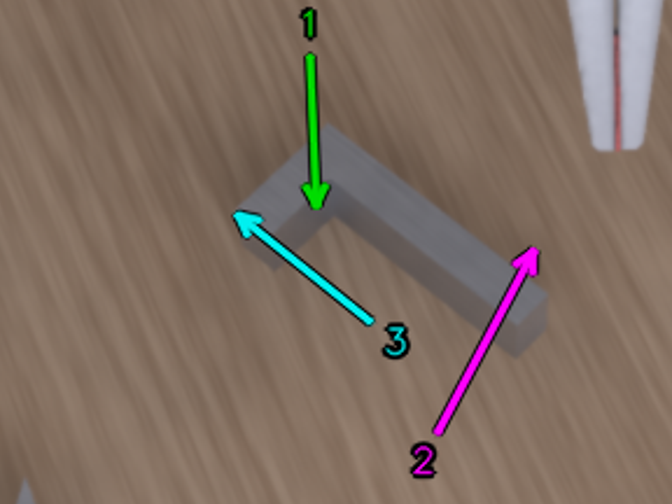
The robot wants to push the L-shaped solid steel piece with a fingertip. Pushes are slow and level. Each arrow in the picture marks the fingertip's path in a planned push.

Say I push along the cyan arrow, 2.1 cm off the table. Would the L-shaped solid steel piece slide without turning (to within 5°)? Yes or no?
No
